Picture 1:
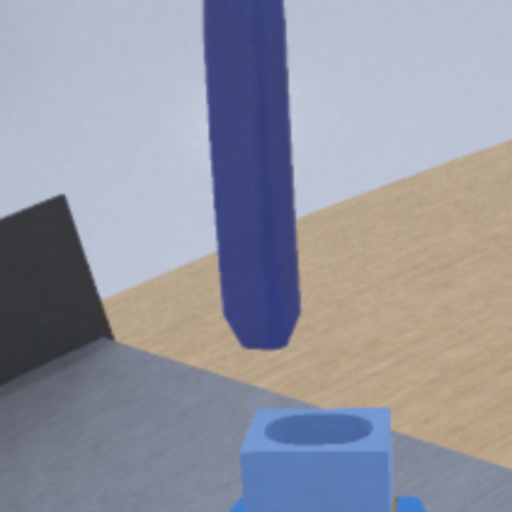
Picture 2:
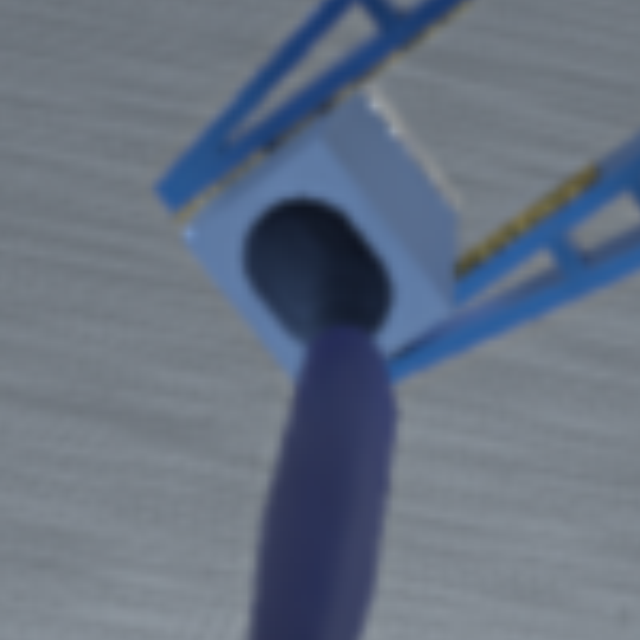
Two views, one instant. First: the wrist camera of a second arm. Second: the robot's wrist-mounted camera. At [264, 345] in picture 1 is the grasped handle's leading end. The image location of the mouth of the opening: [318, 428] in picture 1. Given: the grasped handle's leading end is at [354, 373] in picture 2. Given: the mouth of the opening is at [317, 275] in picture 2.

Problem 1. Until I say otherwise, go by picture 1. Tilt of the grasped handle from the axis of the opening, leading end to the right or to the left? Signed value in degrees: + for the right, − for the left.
+1

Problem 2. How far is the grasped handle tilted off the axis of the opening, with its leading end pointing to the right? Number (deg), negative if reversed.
+1

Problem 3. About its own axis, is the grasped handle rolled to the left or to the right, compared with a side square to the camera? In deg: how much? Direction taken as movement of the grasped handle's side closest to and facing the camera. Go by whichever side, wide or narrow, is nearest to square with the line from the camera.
32° left

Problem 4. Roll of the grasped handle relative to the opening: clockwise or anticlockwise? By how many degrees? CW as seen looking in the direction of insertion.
22° clockwise
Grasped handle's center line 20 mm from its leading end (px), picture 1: [252, 176]
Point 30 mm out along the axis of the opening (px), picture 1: [308, 180]
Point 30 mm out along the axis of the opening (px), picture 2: [288, 378]
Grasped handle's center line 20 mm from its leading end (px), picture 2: [336, 461]
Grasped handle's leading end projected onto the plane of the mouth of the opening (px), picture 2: [361, 337]
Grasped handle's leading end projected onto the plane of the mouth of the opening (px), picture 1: [269, 428]

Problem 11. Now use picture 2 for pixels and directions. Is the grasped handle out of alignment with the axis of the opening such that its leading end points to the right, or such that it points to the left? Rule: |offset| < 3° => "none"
none

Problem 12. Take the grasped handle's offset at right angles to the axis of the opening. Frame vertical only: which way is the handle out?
Toward the bottom

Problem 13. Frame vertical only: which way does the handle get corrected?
Toward the top
